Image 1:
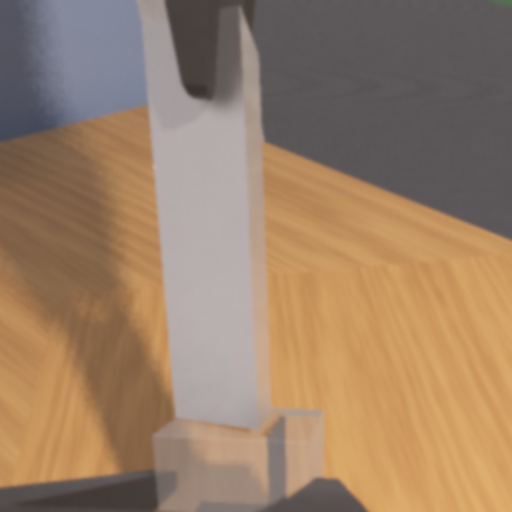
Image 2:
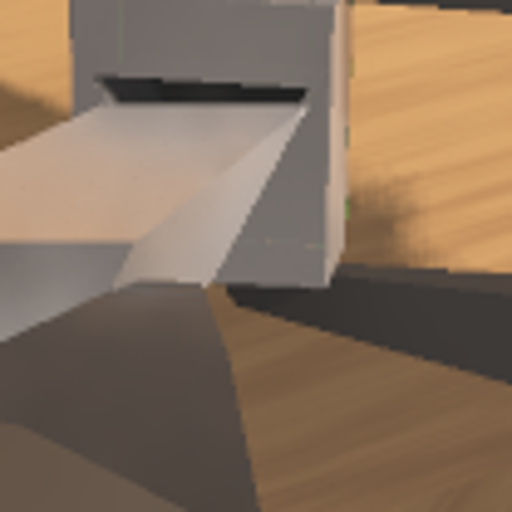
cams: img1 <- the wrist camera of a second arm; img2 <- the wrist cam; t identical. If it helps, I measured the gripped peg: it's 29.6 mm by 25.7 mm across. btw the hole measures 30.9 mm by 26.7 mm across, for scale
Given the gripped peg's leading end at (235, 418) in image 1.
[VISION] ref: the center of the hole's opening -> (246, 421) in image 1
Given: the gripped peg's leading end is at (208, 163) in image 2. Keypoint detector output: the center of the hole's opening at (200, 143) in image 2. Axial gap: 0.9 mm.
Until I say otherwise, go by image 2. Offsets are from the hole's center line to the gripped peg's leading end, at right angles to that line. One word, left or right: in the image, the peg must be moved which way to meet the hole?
left
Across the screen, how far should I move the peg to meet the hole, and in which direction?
1.2 mm to the left
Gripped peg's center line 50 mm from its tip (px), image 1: (225, 234)
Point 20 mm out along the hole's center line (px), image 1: (243, 352)
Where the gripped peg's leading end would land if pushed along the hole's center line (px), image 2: (209, 162)
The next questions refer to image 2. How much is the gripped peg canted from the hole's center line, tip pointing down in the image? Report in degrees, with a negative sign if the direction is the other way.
-1
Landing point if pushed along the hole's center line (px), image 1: (235, 421)
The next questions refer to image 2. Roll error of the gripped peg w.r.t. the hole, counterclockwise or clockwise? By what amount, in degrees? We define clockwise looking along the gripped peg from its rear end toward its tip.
Counterclockwise, 4°
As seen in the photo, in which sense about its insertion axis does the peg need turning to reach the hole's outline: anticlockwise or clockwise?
clockwise
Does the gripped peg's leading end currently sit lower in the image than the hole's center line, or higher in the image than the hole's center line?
Lower
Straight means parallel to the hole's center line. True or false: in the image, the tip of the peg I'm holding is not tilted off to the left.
True
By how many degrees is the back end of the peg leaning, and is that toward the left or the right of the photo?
4°, toward the left.
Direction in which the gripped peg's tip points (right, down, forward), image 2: [0.02, -0.26, 0.97]
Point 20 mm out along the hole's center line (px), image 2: (176, 162)
